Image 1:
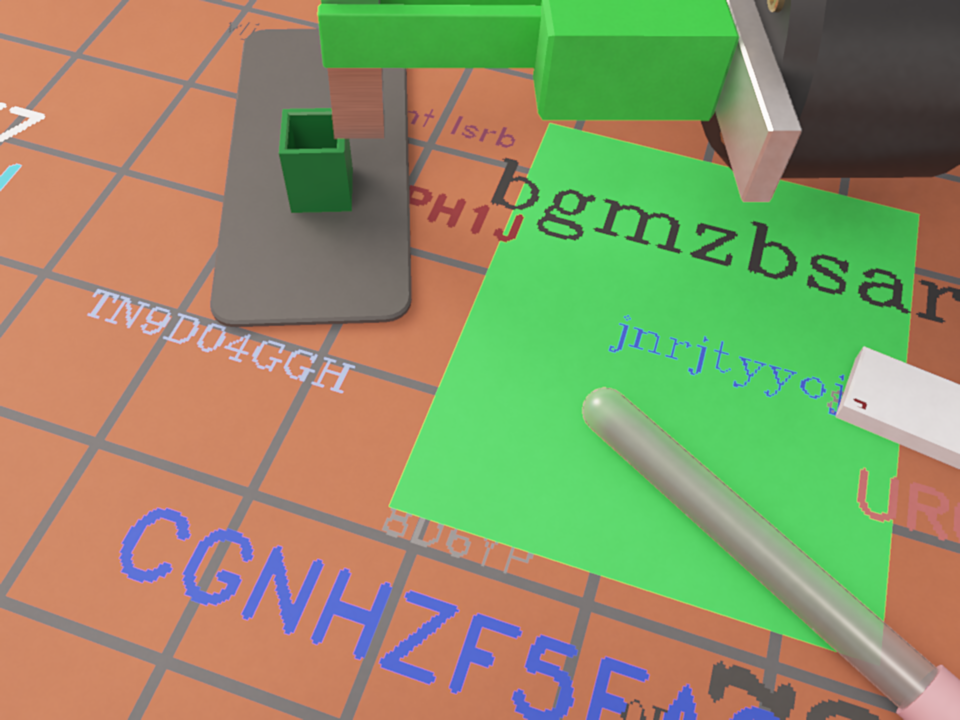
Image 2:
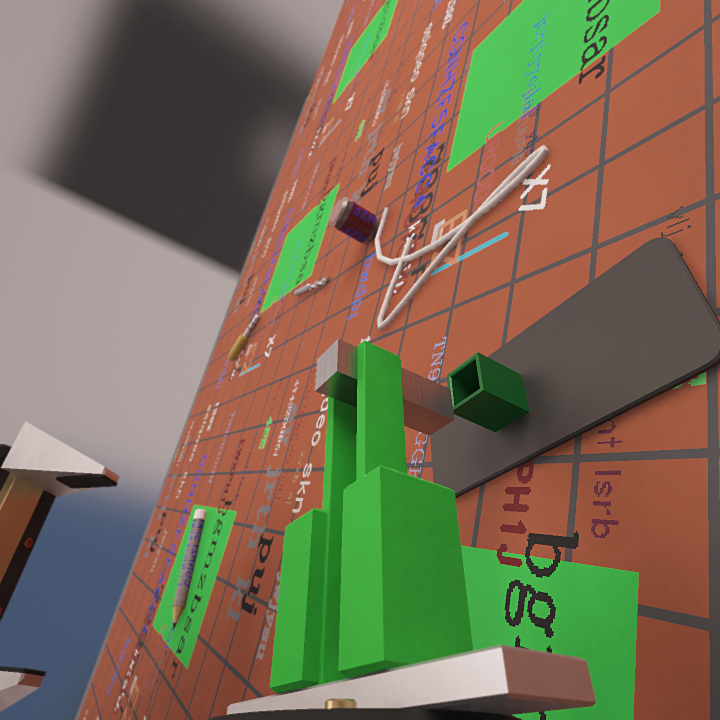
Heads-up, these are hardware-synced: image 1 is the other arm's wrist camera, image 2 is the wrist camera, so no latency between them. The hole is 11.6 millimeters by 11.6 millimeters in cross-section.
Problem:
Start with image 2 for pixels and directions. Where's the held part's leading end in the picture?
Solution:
[440, 412]
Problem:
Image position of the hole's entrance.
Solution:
[463, 382]
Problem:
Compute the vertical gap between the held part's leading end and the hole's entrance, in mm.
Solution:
6.9 mm
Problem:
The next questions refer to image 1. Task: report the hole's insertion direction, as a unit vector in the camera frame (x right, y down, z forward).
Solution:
[-0.02, 0.56, 0.83]
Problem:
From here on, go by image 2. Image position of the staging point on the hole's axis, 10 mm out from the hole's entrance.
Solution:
[440, 370]
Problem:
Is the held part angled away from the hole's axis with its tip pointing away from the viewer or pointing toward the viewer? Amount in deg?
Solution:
Away, 1°
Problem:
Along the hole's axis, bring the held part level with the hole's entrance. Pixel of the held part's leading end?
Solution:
[456, 419]
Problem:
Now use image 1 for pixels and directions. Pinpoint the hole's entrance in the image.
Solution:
[312, 130]
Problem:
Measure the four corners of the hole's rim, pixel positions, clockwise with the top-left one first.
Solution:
[289, 113], [338, 112], [336, 147], [286, 148]
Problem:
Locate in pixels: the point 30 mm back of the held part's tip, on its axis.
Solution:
[351, 7]
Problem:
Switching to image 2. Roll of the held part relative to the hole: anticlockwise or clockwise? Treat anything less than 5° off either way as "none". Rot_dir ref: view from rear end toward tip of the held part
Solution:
none
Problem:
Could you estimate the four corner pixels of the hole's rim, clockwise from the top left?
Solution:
[450, 376], [474, 358], [478, 388], [453, 405]
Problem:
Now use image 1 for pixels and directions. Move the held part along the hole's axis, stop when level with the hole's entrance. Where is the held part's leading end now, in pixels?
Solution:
[362, 143]
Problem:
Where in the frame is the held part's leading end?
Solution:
[359, 121]
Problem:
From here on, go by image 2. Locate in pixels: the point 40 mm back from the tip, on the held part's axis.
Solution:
[329, 366]
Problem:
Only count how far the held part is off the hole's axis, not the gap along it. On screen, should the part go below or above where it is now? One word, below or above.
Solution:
above
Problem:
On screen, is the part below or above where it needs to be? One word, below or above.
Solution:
below
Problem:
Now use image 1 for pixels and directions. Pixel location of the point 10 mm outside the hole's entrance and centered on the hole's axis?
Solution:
[307, 97]
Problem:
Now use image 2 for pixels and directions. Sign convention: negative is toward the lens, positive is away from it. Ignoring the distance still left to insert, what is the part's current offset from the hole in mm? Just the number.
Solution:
-4.8
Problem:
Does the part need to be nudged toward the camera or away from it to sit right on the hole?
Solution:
Away from it
